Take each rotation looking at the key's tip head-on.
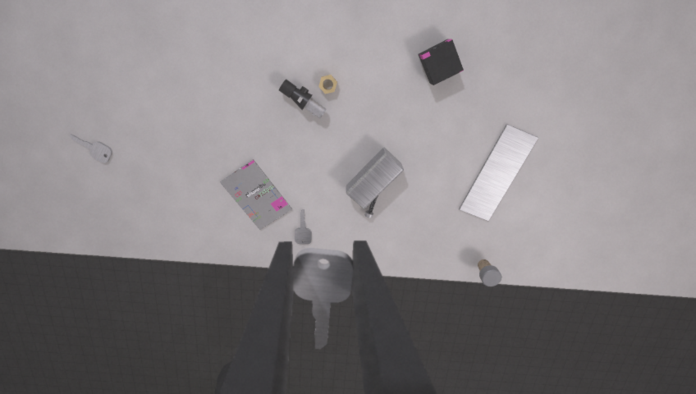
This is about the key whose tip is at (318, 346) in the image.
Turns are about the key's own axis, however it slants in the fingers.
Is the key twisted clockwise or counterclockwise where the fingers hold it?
Counterclockwise
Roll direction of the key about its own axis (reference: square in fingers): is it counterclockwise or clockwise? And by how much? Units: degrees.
Counterclockwise, 7 degrees
